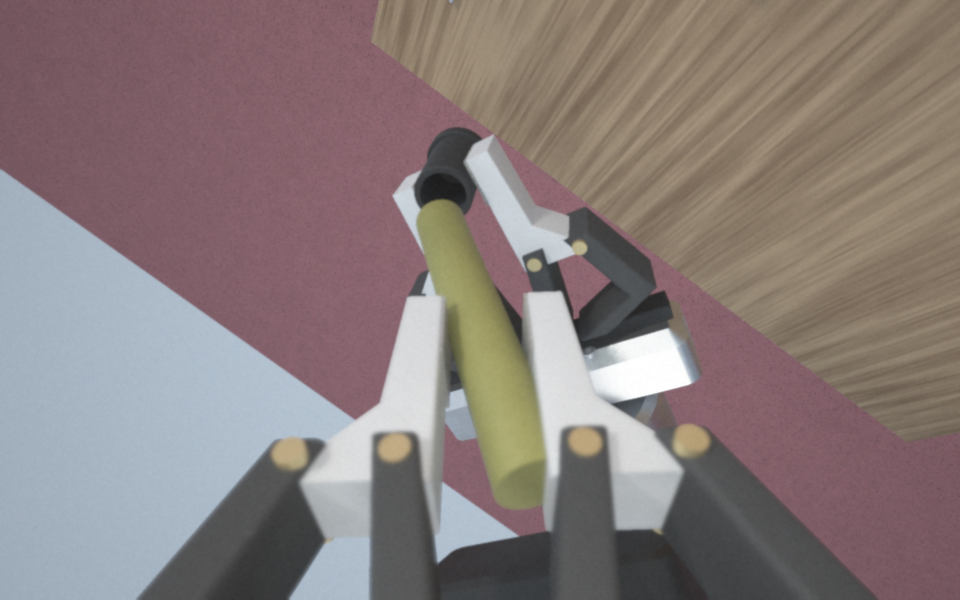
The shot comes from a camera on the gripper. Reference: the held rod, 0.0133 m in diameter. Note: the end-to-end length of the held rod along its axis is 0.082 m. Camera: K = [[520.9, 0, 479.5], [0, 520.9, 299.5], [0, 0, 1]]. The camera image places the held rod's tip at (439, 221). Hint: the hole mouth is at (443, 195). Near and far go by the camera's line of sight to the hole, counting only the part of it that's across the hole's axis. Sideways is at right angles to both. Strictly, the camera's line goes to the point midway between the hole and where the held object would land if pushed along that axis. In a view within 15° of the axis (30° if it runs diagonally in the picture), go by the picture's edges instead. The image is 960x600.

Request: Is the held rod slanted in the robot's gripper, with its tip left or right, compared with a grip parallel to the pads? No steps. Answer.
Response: left
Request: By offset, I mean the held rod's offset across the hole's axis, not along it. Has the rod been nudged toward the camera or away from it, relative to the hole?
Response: Away from it
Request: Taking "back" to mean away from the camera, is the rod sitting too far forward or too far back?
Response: too far back
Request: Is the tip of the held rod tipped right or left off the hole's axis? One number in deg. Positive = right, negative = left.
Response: -20.3
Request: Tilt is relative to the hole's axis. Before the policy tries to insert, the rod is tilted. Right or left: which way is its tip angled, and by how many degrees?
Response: Left, 20.3 degrees
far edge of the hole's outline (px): (435, 214)
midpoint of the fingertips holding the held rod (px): (485, 324)
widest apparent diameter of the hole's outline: 48 px
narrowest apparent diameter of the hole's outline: 42 px
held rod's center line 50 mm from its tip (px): (484, 344)
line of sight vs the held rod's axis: 31.3°
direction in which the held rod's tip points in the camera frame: [-0.24, -0.61, 0.76]
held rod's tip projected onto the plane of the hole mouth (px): (448, 199)
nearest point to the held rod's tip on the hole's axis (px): (433, 216)
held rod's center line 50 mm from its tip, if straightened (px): (392, 339)
